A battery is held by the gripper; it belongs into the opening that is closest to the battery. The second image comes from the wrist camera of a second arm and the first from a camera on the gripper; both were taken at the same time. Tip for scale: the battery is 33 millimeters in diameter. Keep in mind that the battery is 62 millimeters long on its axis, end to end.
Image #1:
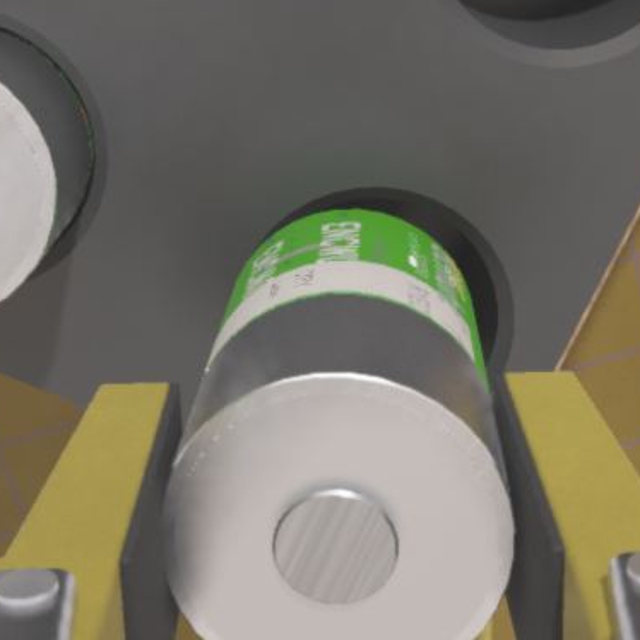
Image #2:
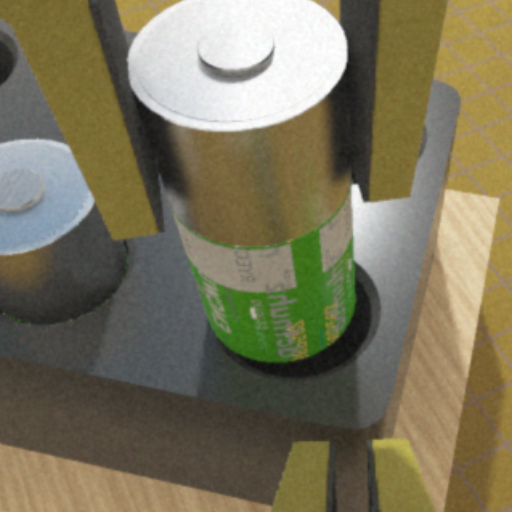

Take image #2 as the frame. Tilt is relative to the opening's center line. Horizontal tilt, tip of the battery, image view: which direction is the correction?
Left
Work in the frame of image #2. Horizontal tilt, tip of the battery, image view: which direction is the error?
Right
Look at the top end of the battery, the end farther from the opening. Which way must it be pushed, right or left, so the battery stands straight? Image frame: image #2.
Right
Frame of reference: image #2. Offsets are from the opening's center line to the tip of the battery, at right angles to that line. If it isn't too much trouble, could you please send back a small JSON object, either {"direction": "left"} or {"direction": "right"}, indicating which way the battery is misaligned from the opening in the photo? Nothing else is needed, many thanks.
{"direction": "left"}
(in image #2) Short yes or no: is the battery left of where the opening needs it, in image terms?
Yes
